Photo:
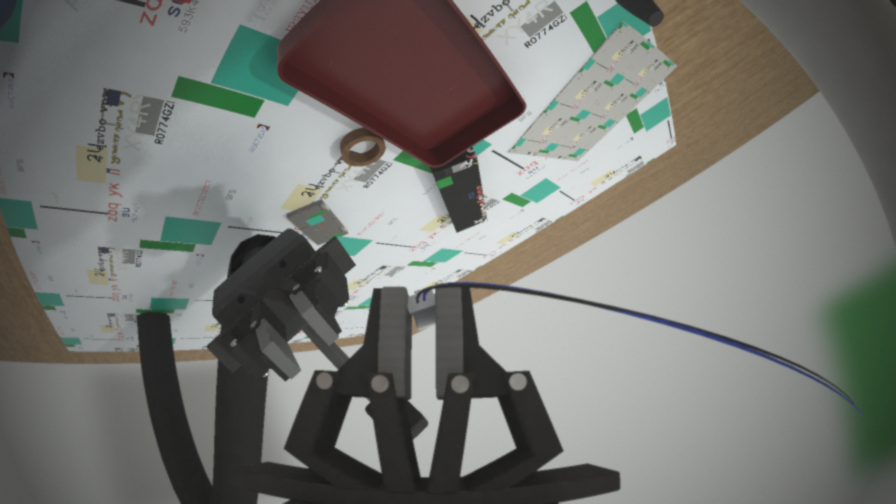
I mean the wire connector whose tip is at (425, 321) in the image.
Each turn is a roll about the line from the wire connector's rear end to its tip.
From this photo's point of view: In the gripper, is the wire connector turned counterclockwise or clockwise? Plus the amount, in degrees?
18.6° counterclockwise
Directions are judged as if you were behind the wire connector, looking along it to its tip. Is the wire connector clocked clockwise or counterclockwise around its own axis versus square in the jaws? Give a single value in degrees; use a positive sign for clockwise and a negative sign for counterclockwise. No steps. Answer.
-18.6
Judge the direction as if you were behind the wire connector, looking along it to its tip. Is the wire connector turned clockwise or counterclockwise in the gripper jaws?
Counterclockwise
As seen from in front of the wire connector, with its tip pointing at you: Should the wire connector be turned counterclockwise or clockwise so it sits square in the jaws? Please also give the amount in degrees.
18.6° counterclockwise
